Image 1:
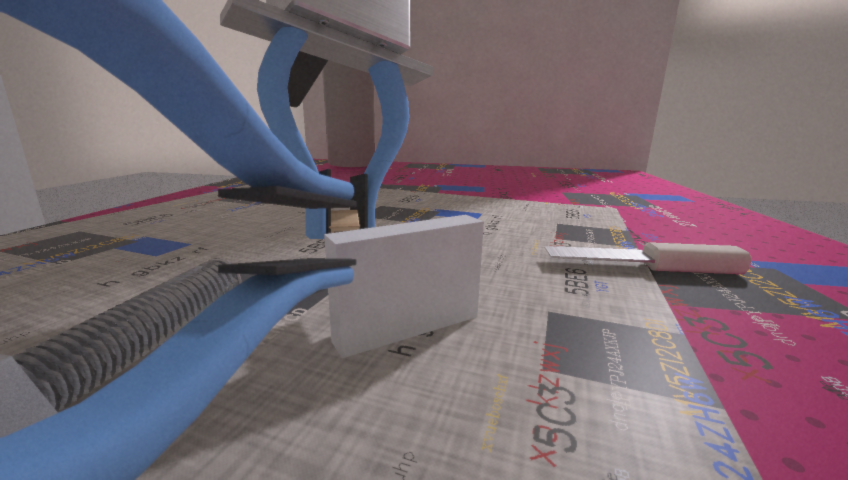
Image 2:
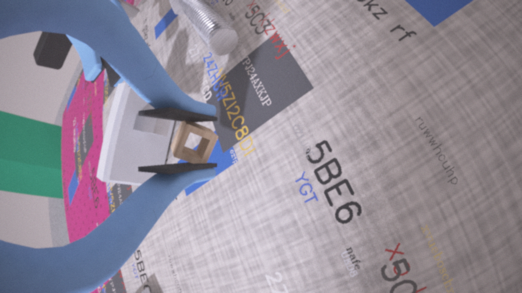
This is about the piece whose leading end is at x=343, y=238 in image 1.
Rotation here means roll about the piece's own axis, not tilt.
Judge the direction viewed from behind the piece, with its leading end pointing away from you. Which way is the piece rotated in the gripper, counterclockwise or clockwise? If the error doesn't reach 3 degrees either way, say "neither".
Clockwise
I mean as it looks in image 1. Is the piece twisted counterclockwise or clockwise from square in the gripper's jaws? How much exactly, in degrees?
20 degrees counterclockwise
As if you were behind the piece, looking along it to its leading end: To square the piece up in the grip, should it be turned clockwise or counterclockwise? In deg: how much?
20 degrees counterclockwise
